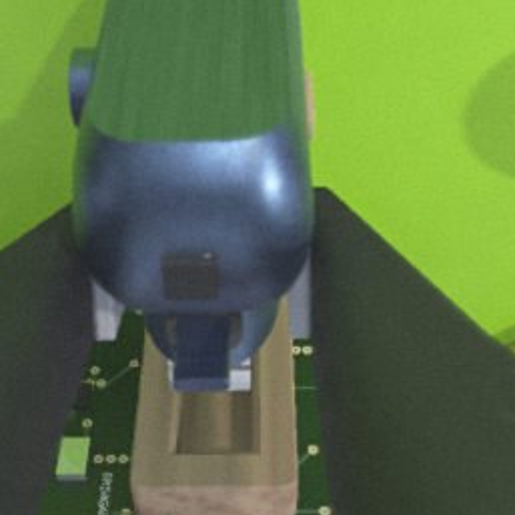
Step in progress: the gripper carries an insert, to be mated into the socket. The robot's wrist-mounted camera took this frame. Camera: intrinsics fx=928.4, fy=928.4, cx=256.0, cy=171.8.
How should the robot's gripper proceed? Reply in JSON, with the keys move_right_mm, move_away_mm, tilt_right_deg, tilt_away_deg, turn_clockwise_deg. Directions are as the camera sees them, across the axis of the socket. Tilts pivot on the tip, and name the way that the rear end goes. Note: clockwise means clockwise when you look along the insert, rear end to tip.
{"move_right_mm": 0.0, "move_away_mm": 0.0, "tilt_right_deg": 0, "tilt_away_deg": 0, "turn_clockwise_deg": 0}
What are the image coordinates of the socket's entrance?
[216, 380]
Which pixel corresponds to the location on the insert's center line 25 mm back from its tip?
[206, 208]
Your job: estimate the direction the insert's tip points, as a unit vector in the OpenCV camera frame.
[0.01, 0.74, 0.67]
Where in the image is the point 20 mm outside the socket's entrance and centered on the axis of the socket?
[212, 299]
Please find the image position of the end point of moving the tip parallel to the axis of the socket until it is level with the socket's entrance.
[216, 380]
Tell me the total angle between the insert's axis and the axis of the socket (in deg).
0
